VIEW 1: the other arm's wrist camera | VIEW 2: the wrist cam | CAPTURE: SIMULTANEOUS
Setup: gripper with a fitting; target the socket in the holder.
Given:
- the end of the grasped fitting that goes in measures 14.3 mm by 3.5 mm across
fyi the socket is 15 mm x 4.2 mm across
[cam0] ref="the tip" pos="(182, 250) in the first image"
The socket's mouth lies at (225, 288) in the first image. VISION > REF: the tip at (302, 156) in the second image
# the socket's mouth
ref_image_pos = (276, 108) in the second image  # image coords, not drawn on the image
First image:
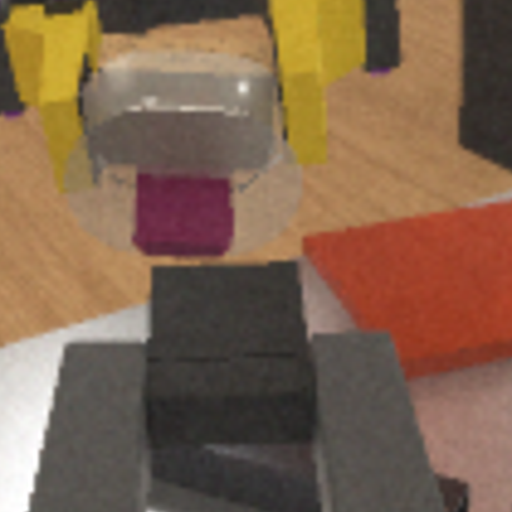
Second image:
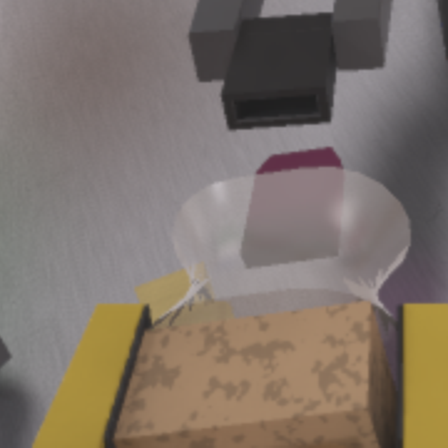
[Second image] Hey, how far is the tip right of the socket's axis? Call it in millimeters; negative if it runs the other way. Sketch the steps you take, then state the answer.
Tip at (302, 156), socket at (276, 108)
Gap along the axis ≈ 10.9 mm
Pushed straight in, it lands at (309, 113)
Its miss has a component of 33.1 px right
Scale that way ≈ 5.5 px/mm
Offset = 33.1 / 5.5 = 6.0 mm
Answer: 6.0
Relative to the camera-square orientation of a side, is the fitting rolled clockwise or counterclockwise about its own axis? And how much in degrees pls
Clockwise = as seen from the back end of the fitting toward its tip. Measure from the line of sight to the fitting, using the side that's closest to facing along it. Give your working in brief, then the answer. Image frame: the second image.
Across its tip, its midline runs from (272, 160) to (333, 152)
Square to the camera, that would run from (271, 153) to (333, 160)
So it's rolled about 19° counterclockwise
Answer: 19 degrees counterclockwise
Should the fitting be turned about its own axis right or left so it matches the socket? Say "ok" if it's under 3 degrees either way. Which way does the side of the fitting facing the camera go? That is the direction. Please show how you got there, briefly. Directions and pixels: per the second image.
Across its tip, its midline runs from (272, 160) to (333, 152)
Matched to the socket, that would run from (271, 158) to (333, 154)
So it's rolled about 5° left
Answer: right
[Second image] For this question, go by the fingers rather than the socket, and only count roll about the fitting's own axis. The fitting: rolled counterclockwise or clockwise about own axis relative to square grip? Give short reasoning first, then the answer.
Across its tip, its midline runs from (272, 160) to (333, 152)
Square in the fingers, that would run from (271, 156) to (333, 156)
So it's rolled about 10° counterclockwise
Answer: counterclockwise
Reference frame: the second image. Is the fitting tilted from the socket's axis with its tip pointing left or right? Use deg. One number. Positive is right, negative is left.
0
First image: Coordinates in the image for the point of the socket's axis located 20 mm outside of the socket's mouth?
(222, 202)
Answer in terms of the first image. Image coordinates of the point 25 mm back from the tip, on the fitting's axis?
(184, 158)
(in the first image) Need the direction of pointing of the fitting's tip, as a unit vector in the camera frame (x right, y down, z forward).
[0.02, 0.45, -0.89]
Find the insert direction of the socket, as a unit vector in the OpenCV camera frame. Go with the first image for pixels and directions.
[0.02, 0.47, -0.88]
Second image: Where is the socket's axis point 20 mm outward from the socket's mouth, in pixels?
(259, 192)
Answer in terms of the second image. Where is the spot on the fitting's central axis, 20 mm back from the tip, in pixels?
(289, 255)
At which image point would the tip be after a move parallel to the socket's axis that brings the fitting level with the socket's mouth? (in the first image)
(182, 299)
